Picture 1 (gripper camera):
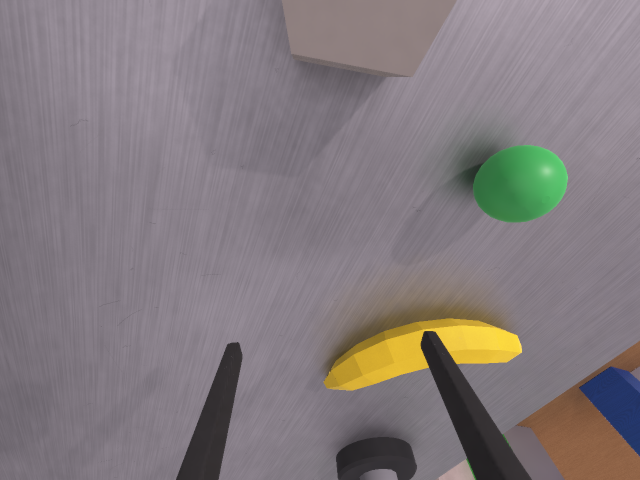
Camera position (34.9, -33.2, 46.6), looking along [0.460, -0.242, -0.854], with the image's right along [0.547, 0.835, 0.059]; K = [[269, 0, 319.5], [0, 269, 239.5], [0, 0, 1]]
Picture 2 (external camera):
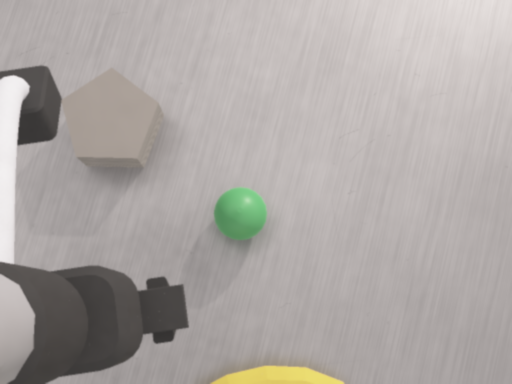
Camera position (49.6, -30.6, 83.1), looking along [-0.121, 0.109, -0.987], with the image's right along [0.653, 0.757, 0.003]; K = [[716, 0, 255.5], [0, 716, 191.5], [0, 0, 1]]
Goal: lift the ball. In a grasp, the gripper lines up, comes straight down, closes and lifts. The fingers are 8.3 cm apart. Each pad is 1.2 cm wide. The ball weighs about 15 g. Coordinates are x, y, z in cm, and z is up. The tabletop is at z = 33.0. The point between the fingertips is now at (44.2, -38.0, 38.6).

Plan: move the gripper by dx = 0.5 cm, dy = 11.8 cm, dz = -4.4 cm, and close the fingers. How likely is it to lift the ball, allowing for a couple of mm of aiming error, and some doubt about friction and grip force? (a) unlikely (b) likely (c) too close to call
b
